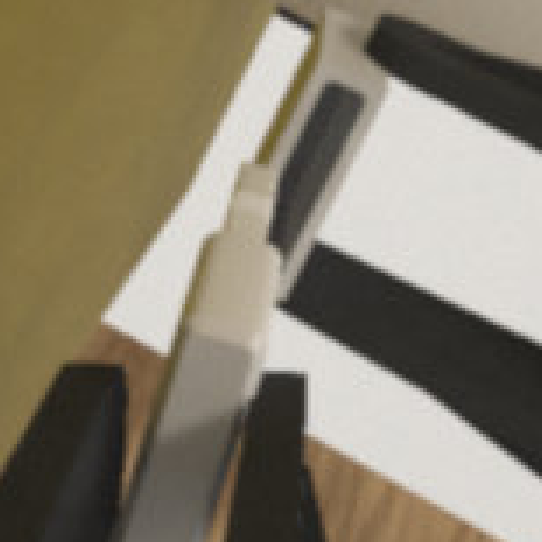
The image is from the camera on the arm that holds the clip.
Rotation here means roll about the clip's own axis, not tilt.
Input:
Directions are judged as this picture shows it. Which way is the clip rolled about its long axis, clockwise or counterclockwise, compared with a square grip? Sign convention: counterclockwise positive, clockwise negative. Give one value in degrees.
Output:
-15
